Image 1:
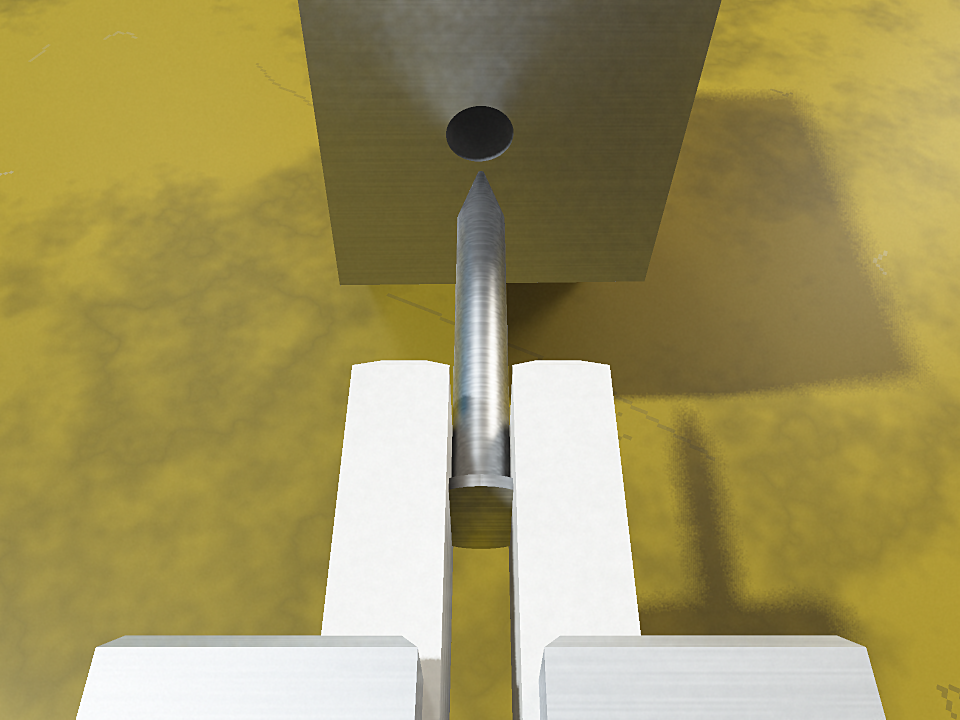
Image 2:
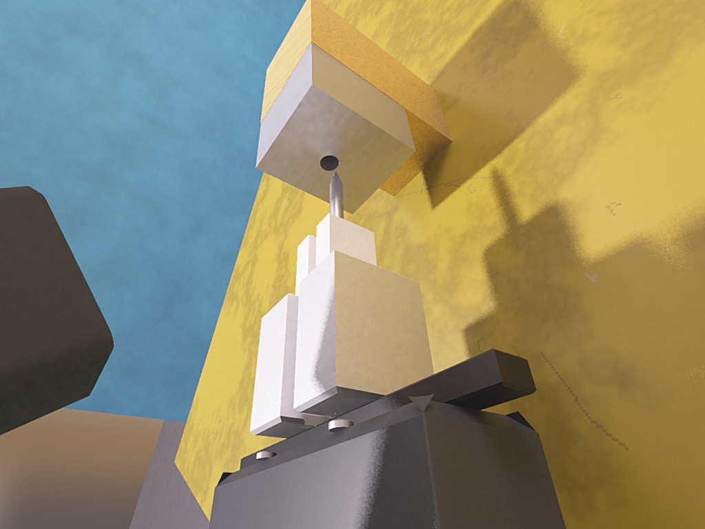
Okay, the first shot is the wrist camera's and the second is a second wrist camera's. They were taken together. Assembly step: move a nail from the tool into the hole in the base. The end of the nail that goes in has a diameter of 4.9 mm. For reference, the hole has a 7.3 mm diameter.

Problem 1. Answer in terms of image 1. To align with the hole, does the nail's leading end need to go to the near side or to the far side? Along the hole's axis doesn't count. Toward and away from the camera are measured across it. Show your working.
Image 1: leading end at [480, 173], hole at [479, 134]
Image 2: leading end at [336, 171], hole at [329, 163]
Let g be the gap along the axis, d the offset away from image 1's camera, and s the offset to the right in image 1
s ≈ -0.2 mm
In image 1 it looks 4.1 mm out along the axis: 0.61 g + 0.79 d = 4.1
In image 2 it looks 2.2 mm across the axis (right is positive): 0.85 d + 0.52 s = 2.2
Solving: g = 3.2 mm, d = 2.7 mm
Answer: Near side
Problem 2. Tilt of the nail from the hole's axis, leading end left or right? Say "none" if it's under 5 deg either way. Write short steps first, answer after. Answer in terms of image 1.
Leading end at [480, 173]
30 mm back along its center line: [480, 401]
If it were straight, that would be at [497, 401]
The difference has a component of 16.2 px left
At about 11.5 px/mm, that's 16.2 / 11.5 = 1.4 mm
Its rear end leans asin(1.4 / 30) = 3° that way, so its leading end points right
Answer: none
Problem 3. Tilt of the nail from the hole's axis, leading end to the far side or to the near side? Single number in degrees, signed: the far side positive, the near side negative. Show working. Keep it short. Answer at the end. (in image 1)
Leading end at [480, 173]
30 mm back along its center line: [480, 401]
If it were straight, that would be at [497, 401]
The difference has a component of 1.6 px to the near side
At about 6.51 px/mm, that's 1.6 / 6.51 = 0.2 mm
Its rear end leans asin(0.2 / 30) = 0° that way
Answer: 0
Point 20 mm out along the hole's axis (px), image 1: [489, 269]
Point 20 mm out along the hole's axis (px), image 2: [331, 200]
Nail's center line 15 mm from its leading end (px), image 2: [336, 200]
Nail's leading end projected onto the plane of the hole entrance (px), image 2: [335, 166]
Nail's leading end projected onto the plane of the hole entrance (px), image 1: [479, 154]
